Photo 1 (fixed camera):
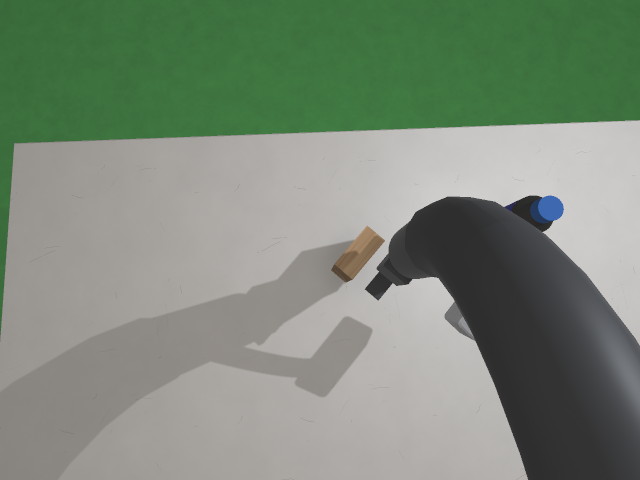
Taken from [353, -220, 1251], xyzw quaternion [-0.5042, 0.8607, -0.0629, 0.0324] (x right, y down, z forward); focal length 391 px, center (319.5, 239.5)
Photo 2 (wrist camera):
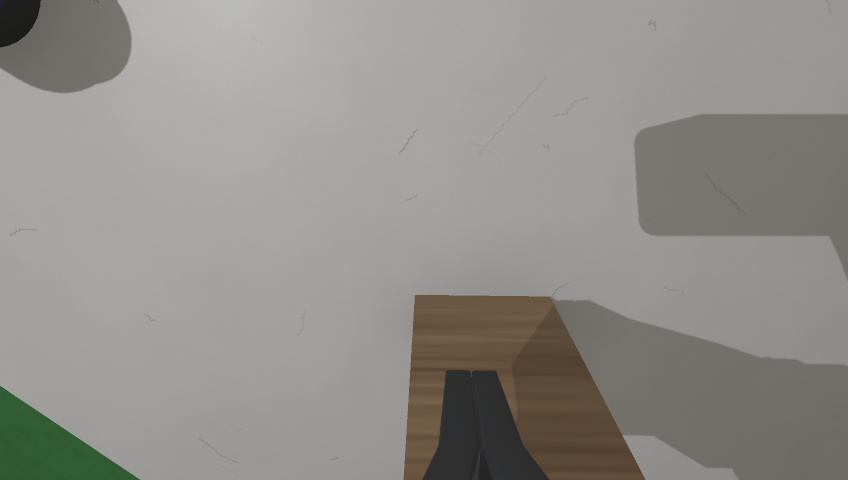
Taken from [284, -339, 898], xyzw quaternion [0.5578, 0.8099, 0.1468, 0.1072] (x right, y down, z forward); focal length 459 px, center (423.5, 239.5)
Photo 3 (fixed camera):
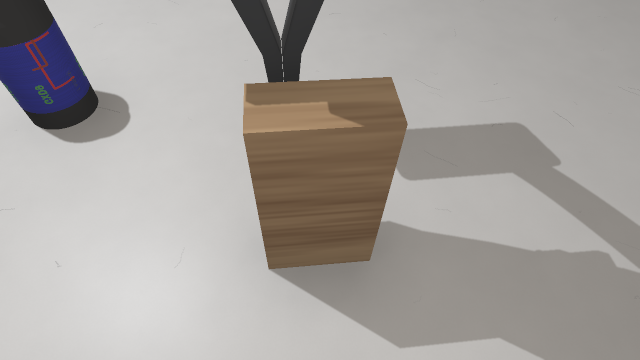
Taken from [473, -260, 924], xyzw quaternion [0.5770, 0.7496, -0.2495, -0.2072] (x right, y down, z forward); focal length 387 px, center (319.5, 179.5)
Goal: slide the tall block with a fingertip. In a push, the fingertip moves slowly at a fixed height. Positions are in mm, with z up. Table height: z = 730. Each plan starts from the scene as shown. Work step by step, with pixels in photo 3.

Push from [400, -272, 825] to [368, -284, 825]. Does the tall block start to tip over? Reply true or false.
Center of mass: [319, 189]
Path: [332, 186] to [321, 113]
The push is 95 mm up, and the edge of the base is 13 mm past the center of mass.
Tipping takes table friction over about 0.1, and most tables have more.
Answer: true

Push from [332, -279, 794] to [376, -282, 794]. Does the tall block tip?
Center of mass: [319, 189]
Path: [347, 116] to [318, 182]
The push is 64 mm up, and the edge of the base is 15 mm past the center of mass.
Tipping takes table friction over about 0.2, and most tables have more.
Answer: Yes
